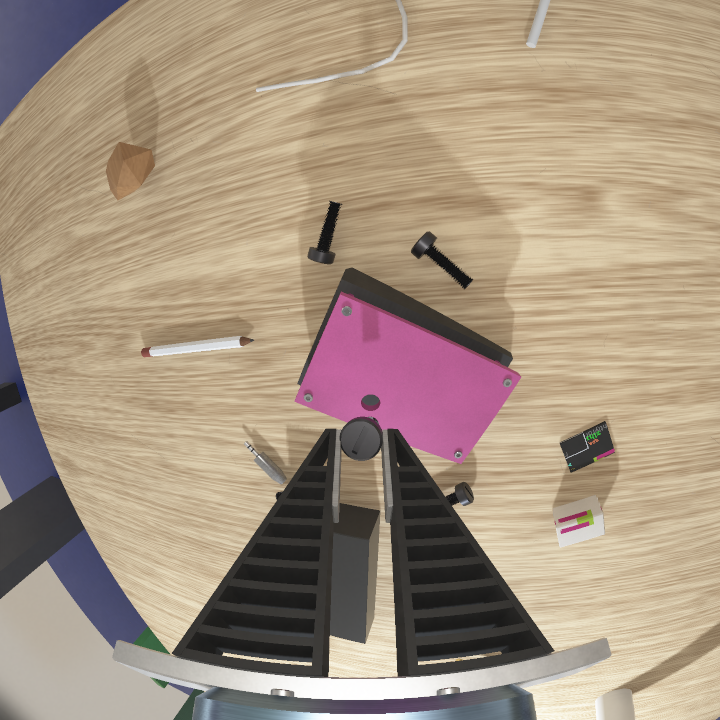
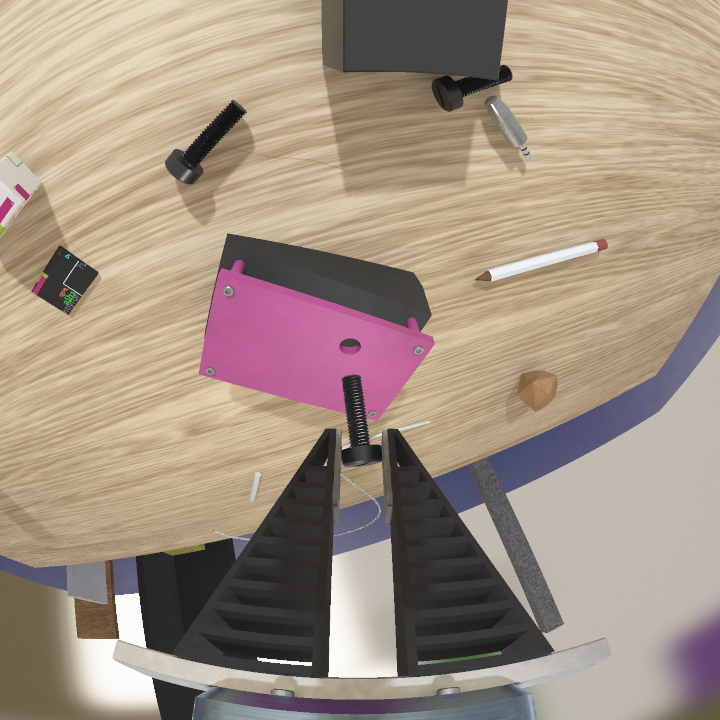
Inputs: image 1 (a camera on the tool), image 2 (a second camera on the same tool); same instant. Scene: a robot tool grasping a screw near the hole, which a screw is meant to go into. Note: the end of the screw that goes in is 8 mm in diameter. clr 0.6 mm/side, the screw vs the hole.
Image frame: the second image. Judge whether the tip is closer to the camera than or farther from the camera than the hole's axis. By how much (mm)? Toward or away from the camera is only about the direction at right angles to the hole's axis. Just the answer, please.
closer, 0.2 mm

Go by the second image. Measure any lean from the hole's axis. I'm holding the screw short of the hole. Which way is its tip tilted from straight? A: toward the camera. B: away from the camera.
A

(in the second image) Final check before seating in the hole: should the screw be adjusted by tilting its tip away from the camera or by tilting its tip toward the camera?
It should be adjusted by tilting its tip 25° away from the camera.

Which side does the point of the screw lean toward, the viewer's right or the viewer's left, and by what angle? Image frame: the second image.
The viewer's left, 5°

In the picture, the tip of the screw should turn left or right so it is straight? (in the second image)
right
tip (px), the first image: (370,425)
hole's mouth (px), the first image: (370,402)
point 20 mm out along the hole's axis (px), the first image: (370,426)
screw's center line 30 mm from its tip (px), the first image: (361,438)
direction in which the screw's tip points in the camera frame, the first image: [0.13, 0.01, 0.99]
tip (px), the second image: (351,377)
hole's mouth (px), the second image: (350,346)
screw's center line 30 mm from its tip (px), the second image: (361,453)
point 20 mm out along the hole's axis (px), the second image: (351,380)
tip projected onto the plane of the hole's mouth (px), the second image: (350,346)
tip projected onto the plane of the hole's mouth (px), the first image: (370,403)
